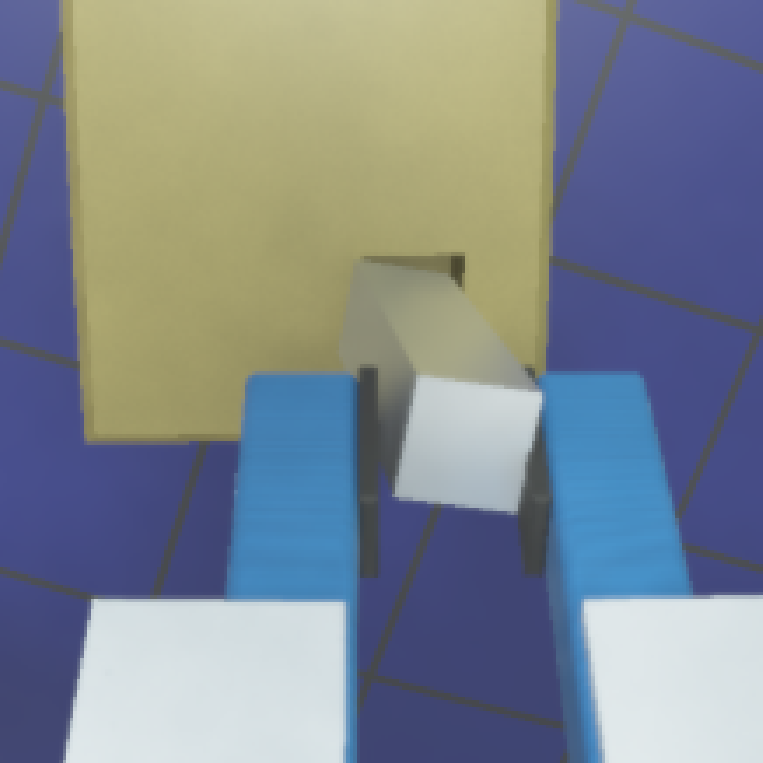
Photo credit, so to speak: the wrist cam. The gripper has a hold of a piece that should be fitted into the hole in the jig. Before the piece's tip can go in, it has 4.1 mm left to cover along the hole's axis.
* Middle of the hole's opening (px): (413, 303)
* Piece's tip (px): (393, 312)
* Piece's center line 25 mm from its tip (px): (423, 365)
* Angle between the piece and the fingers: 22°
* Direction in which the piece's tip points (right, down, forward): [-0.12, -0.28, 0.95]
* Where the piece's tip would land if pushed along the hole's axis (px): (391, 303)
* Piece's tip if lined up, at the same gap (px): (415, 313)

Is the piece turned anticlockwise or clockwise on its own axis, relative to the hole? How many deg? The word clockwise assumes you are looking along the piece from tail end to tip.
11° clockwise

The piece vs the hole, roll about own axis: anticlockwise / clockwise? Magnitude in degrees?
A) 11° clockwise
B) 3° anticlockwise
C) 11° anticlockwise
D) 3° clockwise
A

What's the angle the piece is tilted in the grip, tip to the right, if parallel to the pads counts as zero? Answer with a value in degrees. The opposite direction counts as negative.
-7

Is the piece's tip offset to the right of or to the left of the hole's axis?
Left

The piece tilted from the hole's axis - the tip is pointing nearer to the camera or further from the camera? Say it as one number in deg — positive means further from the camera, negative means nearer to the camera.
2

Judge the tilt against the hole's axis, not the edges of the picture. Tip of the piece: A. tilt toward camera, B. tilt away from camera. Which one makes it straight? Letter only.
A

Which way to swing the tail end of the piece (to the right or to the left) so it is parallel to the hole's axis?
Left

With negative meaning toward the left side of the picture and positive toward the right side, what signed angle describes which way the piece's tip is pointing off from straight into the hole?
-5°

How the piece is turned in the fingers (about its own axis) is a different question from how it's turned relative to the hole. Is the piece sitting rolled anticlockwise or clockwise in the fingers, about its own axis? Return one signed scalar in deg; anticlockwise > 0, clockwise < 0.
-10
